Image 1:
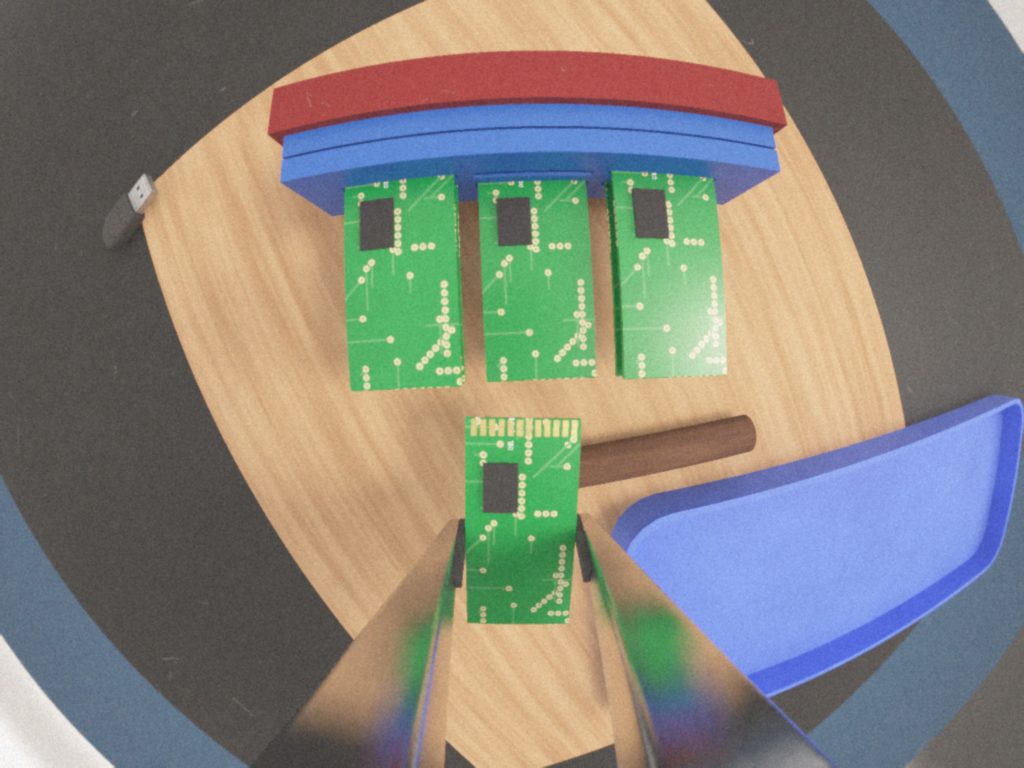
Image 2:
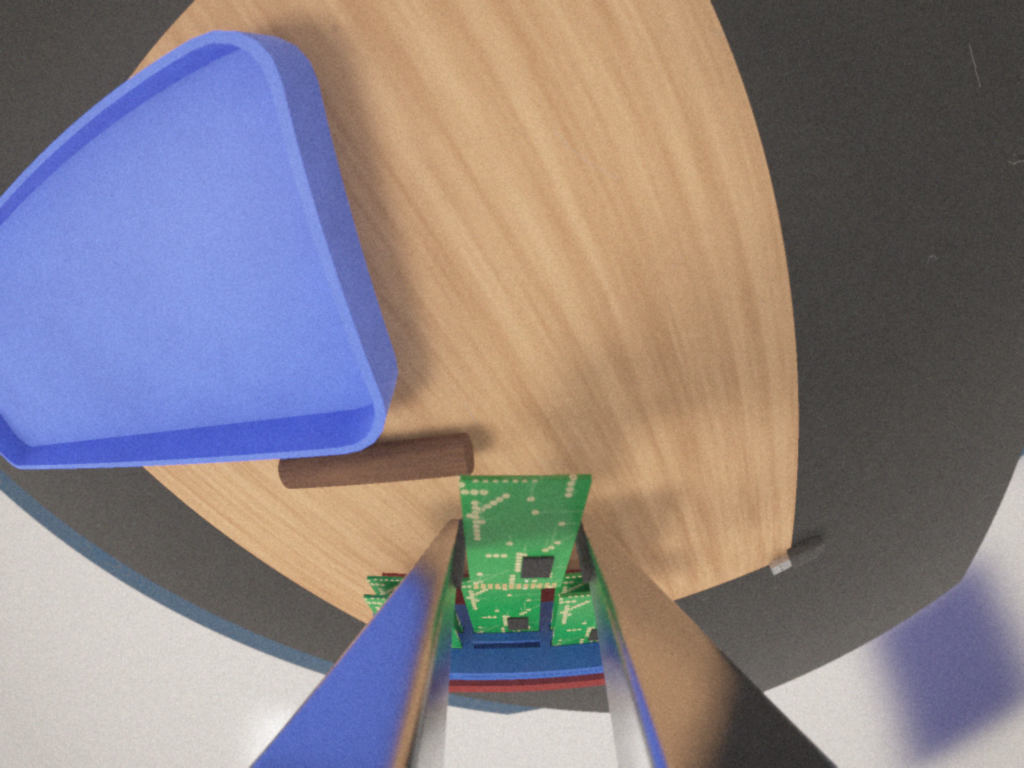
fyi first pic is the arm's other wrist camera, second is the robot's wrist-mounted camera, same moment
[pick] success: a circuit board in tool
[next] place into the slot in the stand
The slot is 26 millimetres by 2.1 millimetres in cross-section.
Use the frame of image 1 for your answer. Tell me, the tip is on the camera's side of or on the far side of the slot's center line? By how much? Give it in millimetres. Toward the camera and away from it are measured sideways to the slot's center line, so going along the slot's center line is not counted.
0 mm
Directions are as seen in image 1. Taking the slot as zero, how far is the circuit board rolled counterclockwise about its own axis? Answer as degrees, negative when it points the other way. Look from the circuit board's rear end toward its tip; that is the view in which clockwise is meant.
0
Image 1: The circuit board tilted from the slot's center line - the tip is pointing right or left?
Right
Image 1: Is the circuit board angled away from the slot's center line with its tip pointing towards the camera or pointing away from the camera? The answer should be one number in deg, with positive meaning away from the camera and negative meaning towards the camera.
3
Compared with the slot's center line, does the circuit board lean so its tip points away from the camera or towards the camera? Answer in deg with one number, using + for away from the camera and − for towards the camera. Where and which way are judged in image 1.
3
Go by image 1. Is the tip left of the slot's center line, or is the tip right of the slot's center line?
Left
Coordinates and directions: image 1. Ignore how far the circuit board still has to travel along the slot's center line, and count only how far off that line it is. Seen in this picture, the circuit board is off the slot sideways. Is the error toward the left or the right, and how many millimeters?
Toward the left, 5 mm
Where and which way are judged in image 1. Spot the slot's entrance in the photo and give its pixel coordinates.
(533, 173)
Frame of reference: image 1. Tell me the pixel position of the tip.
(523, 417)
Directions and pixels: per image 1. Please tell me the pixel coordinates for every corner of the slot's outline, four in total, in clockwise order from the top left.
(474, 173), (592, 171), (590, 174), (475, 177)
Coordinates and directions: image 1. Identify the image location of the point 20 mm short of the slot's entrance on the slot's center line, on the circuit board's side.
(538, 258)
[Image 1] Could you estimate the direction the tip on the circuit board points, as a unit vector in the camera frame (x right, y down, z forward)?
[0.02, -1.00, -0.07]
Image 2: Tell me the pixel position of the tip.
(515, 586)
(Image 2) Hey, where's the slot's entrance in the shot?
(506, 644)
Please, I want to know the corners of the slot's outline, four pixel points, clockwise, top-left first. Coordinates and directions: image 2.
(473, 643), (540, 641), (540, 645), (473, 647)
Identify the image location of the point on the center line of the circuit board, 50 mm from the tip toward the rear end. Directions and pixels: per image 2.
(525, 486)
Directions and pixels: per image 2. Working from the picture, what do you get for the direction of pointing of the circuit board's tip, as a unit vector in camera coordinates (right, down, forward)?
[-0.02, 0.76, 0.65]
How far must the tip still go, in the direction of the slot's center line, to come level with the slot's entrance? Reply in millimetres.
54 mm
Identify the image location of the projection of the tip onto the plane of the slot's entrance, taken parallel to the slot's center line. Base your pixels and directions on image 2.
(519, 643)
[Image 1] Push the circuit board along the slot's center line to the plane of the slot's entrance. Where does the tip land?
(512, 174)
